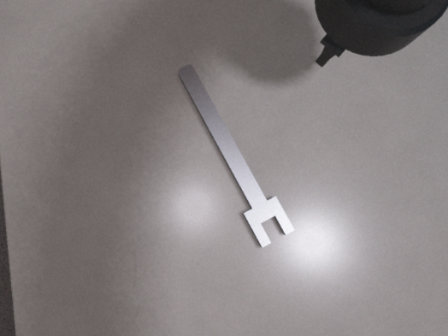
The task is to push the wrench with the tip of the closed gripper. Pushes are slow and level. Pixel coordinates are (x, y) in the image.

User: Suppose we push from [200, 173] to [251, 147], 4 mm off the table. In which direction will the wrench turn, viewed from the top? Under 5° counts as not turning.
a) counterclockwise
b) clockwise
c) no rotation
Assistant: b
